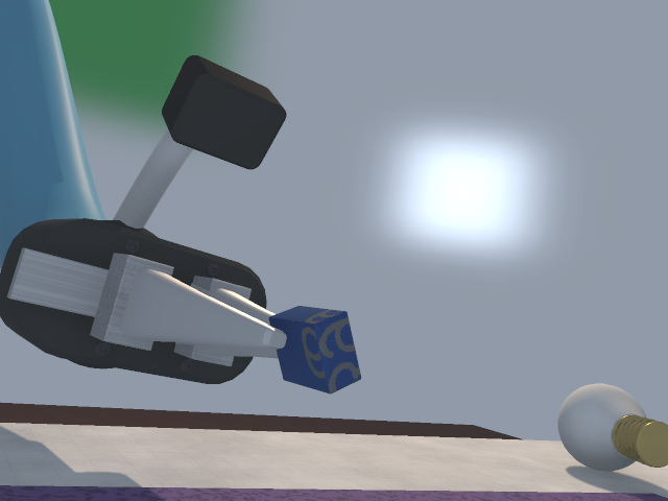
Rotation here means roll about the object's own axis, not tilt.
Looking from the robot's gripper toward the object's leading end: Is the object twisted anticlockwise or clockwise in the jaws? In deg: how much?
clockwise, 31°
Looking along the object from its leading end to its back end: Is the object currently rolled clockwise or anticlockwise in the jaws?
anticlockwise
